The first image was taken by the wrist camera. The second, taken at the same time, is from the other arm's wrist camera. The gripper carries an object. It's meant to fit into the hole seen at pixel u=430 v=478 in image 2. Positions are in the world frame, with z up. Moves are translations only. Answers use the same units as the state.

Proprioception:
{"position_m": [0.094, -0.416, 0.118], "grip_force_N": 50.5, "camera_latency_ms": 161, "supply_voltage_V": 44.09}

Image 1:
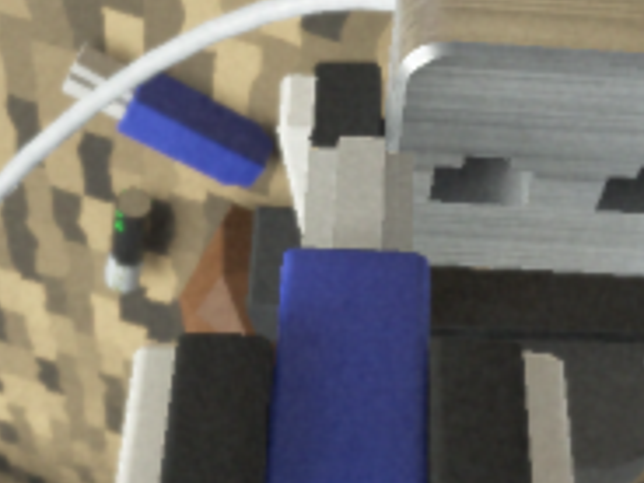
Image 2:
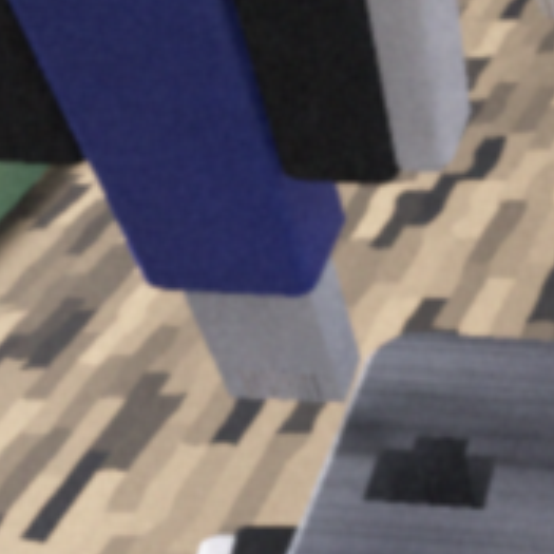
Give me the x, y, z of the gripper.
[0.094, -0.416, 0.118]
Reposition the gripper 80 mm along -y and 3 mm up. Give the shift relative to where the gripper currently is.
[0.000, -0.080, 0.003]
